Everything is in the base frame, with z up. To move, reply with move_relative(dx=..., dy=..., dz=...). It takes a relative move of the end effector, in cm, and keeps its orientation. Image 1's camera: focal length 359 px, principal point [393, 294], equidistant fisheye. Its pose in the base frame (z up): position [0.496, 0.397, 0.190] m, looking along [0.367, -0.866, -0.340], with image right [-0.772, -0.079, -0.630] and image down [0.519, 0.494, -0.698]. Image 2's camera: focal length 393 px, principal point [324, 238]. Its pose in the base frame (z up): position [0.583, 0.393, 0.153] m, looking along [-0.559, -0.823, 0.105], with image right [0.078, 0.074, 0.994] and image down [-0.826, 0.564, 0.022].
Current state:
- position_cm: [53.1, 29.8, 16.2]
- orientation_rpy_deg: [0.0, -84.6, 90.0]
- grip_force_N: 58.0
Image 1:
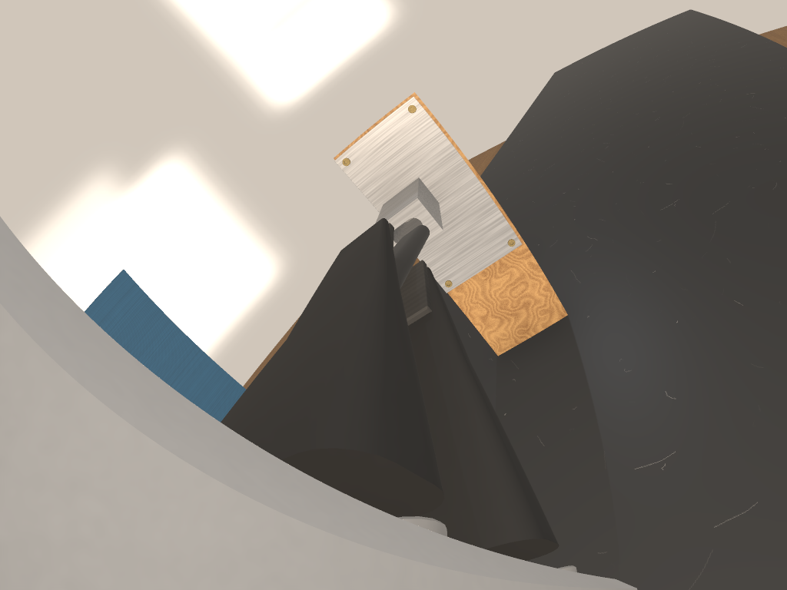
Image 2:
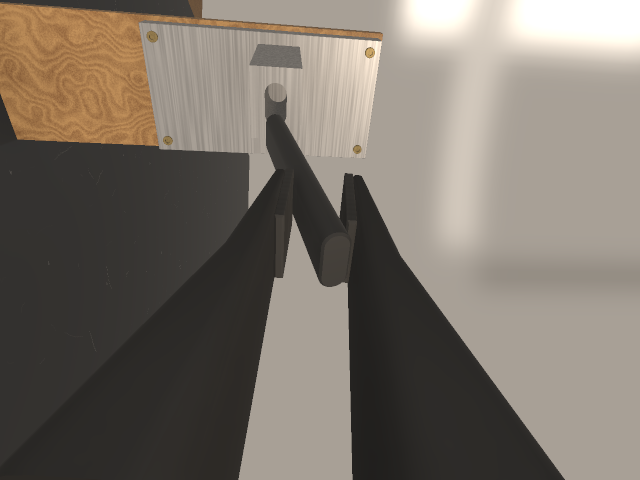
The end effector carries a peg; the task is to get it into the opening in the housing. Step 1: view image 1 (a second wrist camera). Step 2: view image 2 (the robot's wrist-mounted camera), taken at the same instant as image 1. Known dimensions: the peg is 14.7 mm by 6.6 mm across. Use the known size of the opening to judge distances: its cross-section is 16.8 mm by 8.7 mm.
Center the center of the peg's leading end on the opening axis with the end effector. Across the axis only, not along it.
move_relative(dx=0.5, dy=0.0, dz=0.0)
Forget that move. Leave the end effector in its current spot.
move_relative(dx=0.0, dy=0.0, dz=0.0)
